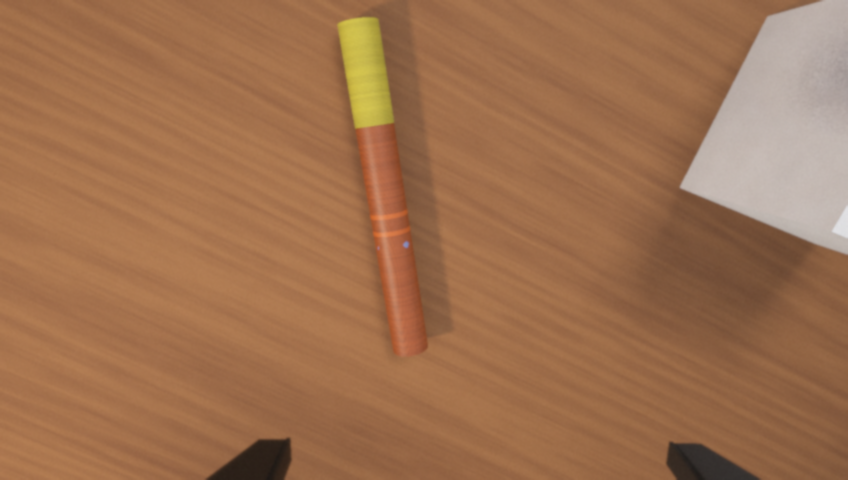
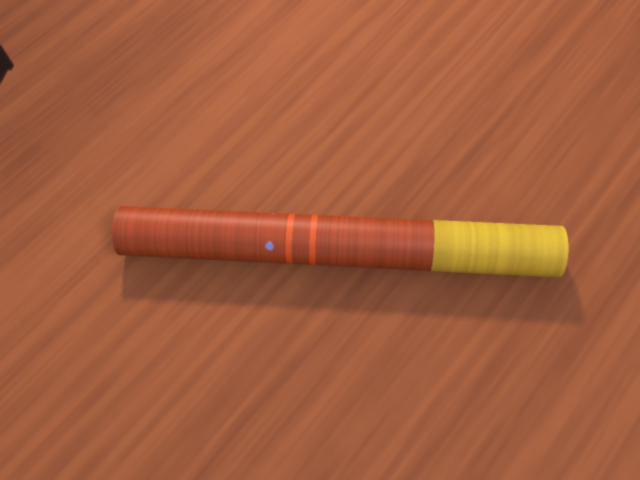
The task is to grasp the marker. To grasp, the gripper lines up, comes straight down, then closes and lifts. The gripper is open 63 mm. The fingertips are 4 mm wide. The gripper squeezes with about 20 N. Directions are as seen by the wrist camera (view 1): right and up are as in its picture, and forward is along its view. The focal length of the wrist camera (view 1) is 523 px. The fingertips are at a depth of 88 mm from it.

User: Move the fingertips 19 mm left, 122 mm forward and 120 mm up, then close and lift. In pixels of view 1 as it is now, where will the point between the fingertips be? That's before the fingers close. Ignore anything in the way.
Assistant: (399, 28)

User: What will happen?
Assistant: It's held firmly, and lifts cleanly.

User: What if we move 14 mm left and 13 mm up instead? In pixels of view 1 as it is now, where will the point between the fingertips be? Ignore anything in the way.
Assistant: (393, 372)

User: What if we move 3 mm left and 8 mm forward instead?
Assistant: (458, 432)

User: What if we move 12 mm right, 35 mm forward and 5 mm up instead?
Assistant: (514, 368)

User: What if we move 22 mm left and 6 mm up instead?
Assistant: (346, 414)

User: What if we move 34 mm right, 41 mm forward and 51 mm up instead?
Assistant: (601, 176)

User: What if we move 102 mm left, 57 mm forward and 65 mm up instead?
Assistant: (88, 131)

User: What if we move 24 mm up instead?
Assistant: (479, 309)
